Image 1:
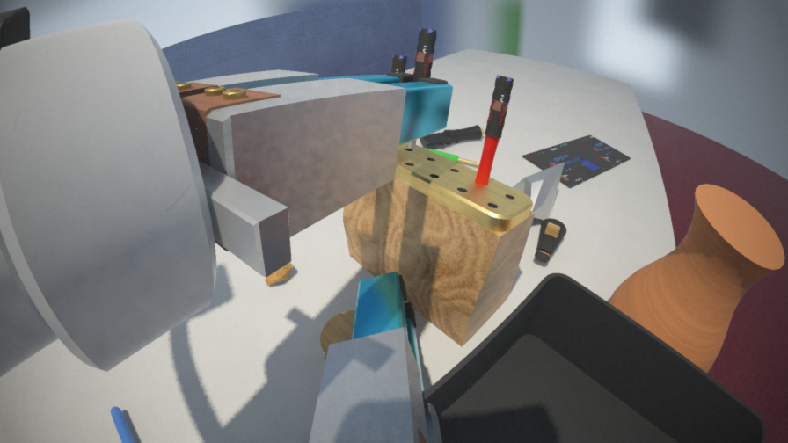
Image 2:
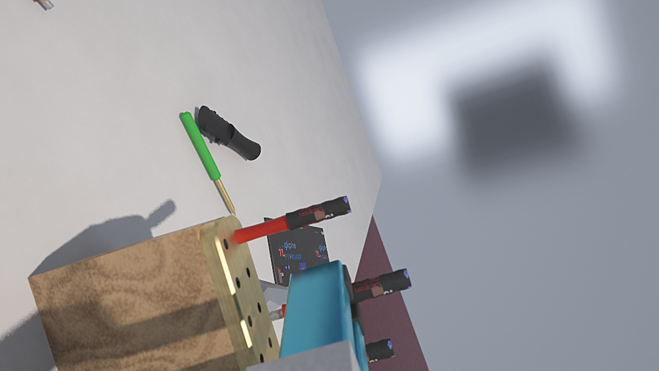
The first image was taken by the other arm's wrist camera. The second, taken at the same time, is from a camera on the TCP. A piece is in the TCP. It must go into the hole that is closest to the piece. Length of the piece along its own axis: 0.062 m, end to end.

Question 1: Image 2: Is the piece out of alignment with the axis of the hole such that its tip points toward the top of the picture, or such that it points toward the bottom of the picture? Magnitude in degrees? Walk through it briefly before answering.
Tip at (271, 316)
50 mm back along its center line: (381, 285)
If it were straight, that would be at (381, 285)
The difference has a component of 0.0 px toward the top of the picture
At about 2.41 px/mm, that's 0.0 / 2.41 = 0.0 mm
Its tail end leans asin(0.0 / 50) = 0° that way
Answer: 0 deg
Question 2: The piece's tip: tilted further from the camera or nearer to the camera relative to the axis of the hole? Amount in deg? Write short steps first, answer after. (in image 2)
If it were straight, the piece would be seen about 74° from end-on
It's seen about 74° from end-on
Its tail end leans 74 - 74 = 0°
Answer: 0 deg
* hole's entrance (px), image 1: (409, 164)
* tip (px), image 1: (411, 147)
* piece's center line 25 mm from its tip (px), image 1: (418, 101)
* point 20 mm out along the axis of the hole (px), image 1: (415, 129)
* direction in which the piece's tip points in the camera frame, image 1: [-0.12, 0.86, 0.50]
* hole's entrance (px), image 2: (250, 321)
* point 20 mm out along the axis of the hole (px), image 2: (293, 309)
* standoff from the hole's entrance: 10.0 mm
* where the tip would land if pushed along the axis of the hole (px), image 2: (249, 322)
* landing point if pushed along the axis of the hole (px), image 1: (408, 164)
